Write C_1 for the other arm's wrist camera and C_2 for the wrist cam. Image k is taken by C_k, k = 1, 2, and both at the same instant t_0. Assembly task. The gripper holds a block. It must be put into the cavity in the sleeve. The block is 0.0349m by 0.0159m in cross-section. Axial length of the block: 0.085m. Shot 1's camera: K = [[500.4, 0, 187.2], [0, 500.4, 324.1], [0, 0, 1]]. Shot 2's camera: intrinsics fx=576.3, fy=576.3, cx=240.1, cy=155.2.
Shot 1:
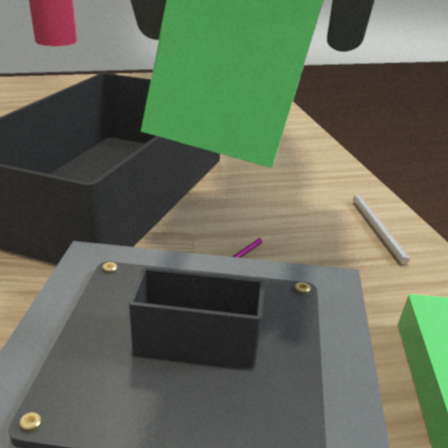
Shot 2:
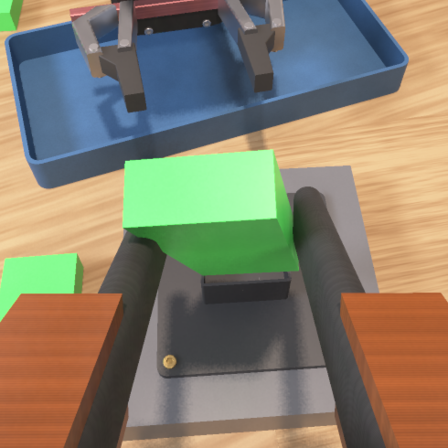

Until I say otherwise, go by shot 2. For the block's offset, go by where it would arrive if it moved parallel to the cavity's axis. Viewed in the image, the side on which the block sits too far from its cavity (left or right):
Right

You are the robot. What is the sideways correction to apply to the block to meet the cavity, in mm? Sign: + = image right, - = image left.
-1.6 mm

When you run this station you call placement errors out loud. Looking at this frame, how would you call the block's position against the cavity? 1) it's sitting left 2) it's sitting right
2

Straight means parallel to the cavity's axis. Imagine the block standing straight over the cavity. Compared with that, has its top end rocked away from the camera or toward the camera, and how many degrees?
Toward the camera, 18 degrees.

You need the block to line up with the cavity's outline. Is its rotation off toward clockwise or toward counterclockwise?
It's off toward clockwise.

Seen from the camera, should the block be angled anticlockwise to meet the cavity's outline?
Yes

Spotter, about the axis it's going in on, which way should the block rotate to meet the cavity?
Counterclockwise

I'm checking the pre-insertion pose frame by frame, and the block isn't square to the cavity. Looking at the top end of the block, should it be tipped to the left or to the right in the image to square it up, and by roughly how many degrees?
To the right, about 9°

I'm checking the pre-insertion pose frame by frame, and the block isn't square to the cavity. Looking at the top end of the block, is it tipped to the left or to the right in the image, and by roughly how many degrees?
To the left, about 9°

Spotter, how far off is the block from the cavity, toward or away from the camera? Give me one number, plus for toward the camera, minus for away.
+13.8 mm

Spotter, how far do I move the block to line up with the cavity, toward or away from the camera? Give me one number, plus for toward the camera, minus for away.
-13.8 mm

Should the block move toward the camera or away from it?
away
